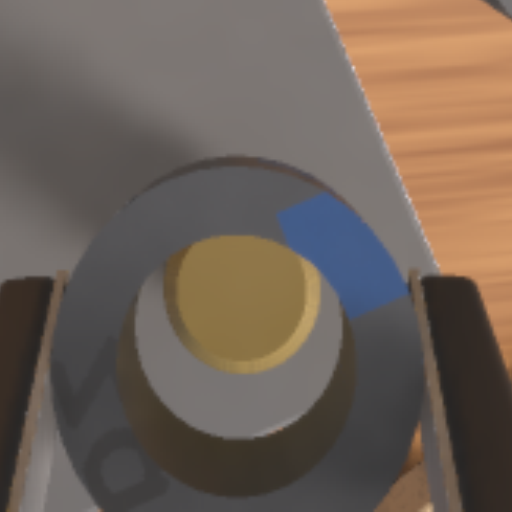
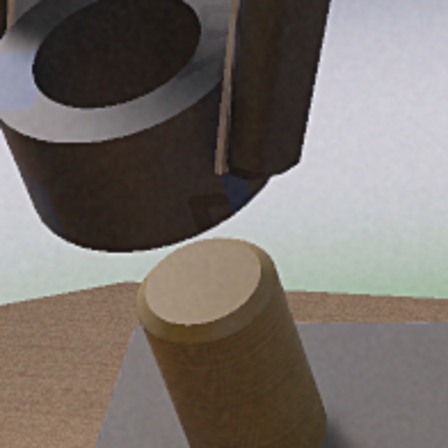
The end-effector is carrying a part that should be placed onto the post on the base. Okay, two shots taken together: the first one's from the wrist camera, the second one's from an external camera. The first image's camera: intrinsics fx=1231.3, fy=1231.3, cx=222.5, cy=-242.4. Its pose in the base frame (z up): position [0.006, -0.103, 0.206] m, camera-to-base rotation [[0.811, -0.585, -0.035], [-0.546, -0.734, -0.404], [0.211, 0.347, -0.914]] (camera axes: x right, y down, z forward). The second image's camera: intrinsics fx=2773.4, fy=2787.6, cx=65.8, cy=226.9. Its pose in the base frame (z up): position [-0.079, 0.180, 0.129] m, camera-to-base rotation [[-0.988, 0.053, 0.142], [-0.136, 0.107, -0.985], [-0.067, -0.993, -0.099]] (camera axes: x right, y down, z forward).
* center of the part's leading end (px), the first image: (238, 324)
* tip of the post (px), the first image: (241, 290)
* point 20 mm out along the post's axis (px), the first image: (238, 316)
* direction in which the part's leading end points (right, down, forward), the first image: [0.02, 0.26, 0.97]
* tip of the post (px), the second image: (202, 280)
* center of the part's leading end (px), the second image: (158, 160)
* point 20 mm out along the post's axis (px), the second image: (166, 183)
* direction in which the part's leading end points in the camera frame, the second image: [0.30, 0.71, 0.64]
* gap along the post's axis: 24.5 mm
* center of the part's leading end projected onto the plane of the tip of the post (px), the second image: (202, 280)
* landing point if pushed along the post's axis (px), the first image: (241, 291)
